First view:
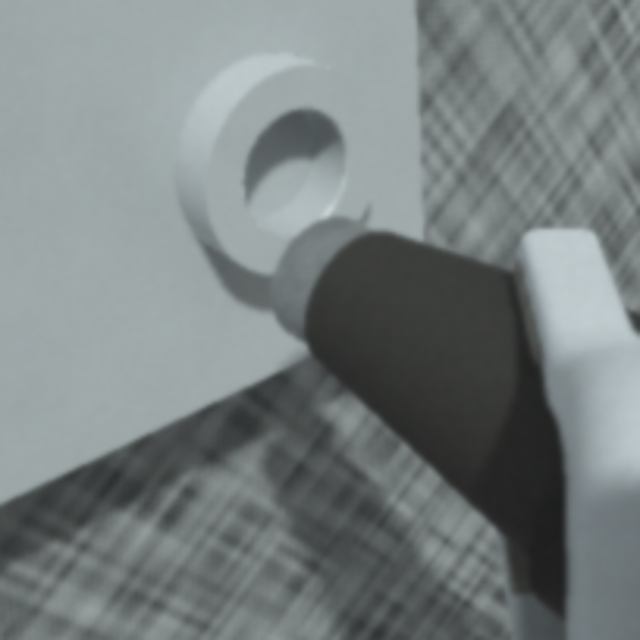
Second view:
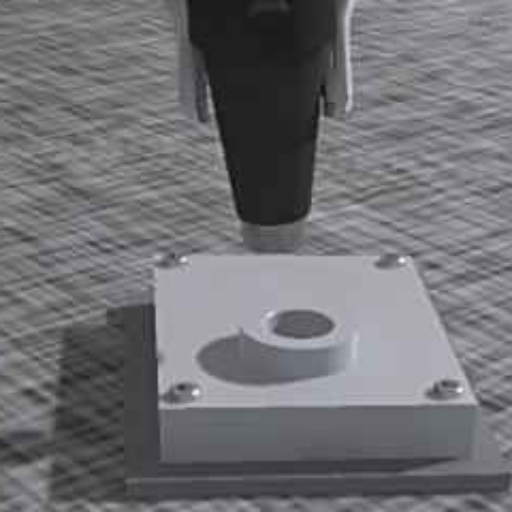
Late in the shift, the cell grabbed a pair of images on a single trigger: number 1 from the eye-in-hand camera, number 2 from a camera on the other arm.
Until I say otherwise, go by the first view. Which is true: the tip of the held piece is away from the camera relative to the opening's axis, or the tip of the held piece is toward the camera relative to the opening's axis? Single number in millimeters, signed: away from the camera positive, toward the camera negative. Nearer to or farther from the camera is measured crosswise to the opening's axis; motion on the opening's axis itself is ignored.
-4
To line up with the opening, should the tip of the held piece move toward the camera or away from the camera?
away
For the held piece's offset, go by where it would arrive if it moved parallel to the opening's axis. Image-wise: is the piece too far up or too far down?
Too far down
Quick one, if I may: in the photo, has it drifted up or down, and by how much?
Down, 10 mm
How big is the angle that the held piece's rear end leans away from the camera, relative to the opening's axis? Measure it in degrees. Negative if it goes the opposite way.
5
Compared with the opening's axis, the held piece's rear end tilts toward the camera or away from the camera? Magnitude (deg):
away, 5 degrees
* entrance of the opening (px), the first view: (297, 173)
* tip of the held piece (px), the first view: (319, 275)
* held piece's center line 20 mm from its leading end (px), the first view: (448, 352)
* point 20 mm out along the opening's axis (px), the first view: (404, 222)
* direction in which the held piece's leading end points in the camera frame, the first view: [-0.67, -0.44, 0.59]
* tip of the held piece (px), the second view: (275, 240)
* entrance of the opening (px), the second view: (298, 323)
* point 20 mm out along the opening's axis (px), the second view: (301, 236)
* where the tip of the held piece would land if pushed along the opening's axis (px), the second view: (273, 307)
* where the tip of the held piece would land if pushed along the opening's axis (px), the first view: (241, 232)
